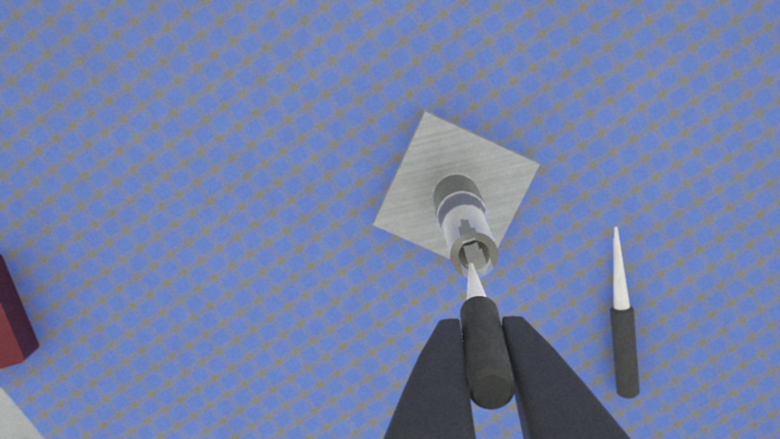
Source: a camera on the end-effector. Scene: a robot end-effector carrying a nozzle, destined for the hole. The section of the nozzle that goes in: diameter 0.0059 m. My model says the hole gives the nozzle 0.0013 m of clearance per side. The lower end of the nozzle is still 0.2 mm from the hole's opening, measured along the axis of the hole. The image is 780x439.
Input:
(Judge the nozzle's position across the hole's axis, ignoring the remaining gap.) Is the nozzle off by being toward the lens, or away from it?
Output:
Away from the lens, 2.3 mm.
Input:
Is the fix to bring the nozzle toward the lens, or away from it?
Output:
Toward the lens, 2.3 mm.
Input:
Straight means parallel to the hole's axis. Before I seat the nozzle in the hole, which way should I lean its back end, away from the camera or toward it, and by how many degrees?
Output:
Toward the camera, by 2 degrees.
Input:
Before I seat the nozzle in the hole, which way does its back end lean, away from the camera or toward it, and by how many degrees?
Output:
Away from the camera, by 2 degrees.
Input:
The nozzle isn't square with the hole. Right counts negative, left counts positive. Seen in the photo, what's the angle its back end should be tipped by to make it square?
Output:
-2°
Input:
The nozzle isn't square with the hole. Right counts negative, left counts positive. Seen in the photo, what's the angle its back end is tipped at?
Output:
2°
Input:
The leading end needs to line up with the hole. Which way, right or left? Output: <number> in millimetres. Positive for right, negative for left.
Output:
+1.5
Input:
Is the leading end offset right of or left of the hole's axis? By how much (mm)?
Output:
Left, 1.5 mm
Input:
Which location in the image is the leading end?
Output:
x=471, y=265
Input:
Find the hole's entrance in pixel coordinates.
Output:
x=474, y=255
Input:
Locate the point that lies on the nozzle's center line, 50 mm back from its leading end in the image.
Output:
x=484, y=345
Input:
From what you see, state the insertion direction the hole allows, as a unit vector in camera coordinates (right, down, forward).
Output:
[0.02, -0.24, 0.97]
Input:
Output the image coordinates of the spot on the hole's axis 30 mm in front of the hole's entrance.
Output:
x=485, y=291
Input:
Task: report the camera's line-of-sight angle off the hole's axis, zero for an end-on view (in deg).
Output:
17 deg
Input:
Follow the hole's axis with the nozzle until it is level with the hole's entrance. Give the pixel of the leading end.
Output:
x=470, y=264
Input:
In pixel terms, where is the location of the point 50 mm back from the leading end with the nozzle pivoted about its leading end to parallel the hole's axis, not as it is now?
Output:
x=490, y=334
